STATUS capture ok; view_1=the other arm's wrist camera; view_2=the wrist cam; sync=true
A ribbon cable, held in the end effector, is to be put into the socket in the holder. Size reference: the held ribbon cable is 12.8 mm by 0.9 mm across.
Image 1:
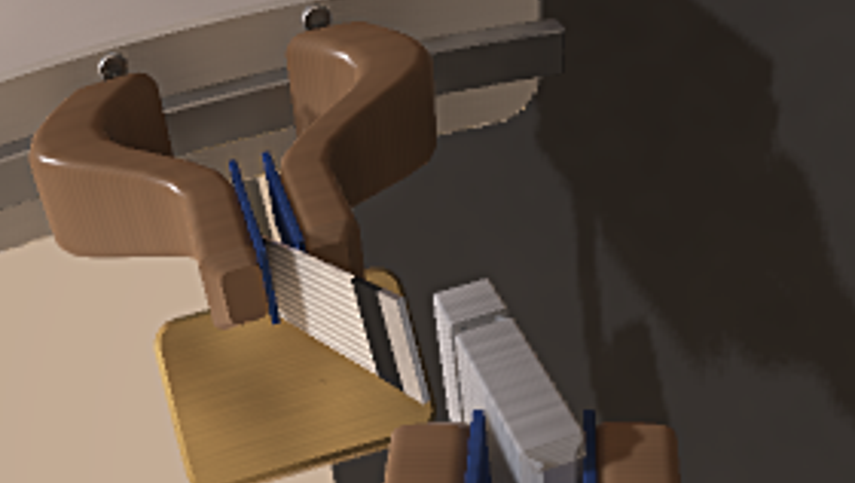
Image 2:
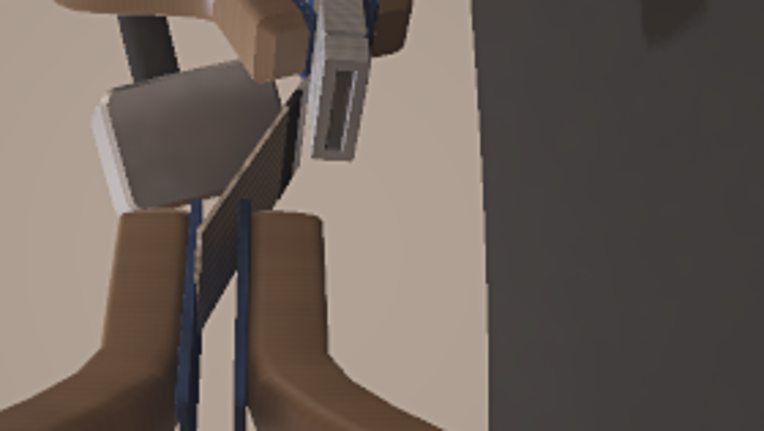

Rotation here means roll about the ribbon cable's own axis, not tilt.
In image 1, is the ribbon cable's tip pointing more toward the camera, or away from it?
Toward
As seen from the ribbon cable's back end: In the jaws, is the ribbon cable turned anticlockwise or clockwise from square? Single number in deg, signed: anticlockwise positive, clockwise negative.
-4
